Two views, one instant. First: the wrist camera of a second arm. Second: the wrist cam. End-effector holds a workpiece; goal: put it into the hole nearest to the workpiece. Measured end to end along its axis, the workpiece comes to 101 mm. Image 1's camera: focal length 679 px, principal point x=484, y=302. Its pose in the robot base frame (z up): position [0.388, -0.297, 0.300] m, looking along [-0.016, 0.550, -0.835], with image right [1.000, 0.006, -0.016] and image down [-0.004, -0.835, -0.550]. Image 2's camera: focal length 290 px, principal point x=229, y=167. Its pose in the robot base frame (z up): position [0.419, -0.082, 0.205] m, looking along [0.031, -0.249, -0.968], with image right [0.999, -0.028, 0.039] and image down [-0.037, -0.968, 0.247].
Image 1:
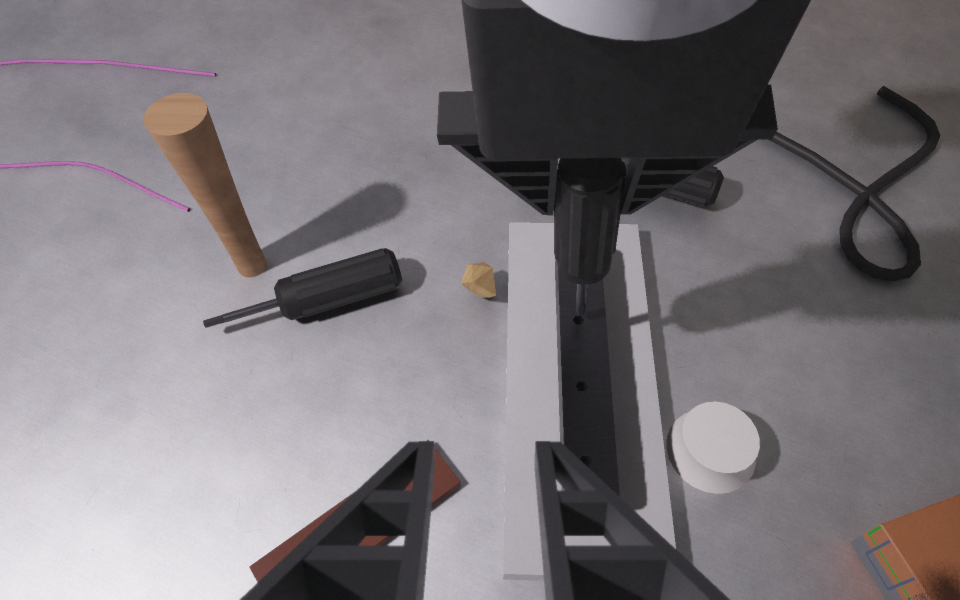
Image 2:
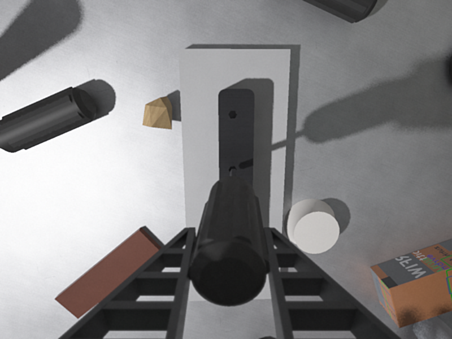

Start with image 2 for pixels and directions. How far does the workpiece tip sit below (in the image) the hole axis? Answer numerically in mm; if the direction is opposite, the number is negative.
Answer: -0.4
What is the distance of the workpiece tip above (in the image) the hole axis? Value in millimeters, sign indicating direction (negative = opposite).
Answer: 0.4
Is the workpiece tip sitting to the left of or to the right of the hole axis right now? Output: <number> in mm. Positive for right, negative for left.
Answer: 0.3
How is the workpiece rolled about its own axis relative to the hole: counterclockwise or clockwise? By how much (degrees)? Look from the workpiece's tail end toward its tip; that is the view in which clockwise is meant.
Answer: Hard to tell from this view: probably between 8.0° clockwise and 21.0° counterclockwise. A closer look or another angle would help.
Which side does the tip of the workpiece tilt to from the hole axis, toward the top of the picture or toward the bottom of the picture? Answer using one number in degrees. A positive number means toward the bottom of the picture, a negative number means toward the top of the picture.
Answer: -2.5
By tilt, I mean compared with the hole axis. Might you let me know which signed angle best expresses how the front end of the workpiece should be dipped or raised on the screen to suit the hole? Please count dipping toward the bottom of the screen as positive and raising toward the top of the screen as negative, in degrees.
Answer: +2.5°
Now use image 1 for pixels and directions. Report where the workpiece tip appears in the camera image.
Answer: x=580, y=311
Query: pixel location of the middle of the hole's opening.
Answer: x=578, y=320
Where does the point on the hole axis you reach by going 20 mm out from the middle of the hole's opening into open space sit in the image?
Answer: x=582, y=296
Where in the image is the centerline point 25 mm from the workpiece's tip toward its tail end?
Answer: x=582, y=282
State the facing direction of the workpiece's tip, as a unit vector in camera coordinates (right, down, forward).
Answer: [0.09, 0.51, 0.85]
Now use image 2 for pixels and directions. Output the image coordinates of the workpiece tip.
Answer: x=233, y=171
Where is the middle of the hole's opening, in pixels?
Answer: x=232, y=169
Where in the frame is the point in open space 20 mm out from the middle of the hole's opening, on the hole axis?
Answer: x=234, y=178
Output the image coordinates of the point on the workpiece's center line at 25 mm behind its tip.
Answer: x=232, y=186
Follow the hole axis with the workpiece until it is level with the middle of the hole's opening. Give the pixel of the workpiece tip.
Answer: x=233, y=169
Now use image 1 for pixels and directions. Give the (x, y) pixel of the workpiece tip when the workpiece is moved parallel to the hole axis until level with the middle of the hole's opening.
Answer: x=579, y=319
